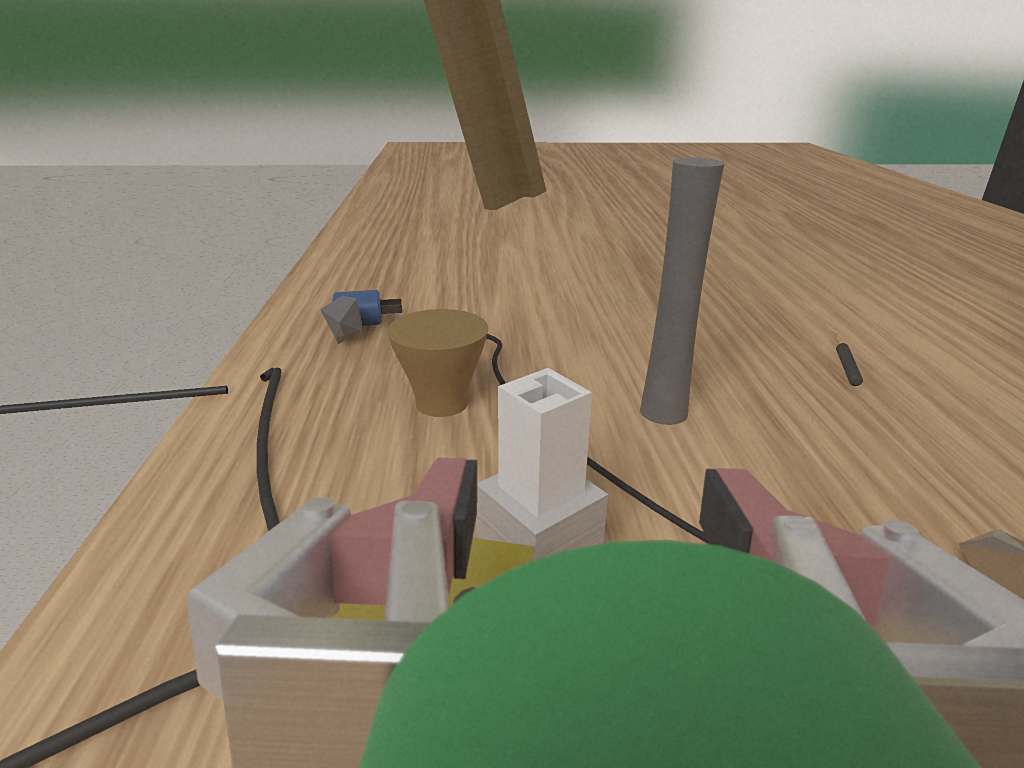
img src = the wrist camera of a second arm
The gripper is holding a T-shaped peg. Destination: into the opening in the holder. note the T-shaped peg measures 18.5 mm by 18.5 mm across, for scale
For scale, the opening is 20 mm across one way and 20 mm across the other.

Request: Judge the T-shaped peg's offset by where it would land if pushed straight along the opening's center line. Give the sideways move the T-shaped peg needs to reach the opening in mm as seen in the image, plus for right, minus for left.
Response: +13.8 mm

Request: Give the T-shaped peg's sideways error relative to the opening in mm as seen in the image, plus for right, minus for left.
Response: -13.8 mm

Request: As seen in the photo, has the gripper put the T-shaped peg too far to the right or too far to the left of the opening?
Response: It has put it too far to the left.

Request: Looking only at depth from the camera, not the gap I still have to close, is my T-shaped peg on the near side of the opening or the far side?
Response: It's on the far side.

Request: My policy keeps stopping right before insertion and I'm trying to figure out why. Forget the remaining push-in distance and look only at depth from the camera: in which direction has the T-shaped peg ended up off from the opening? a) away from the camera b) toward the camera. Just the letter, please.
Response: a

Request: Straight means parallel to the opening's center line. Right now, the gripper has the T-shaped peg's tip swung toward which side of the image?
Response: Right
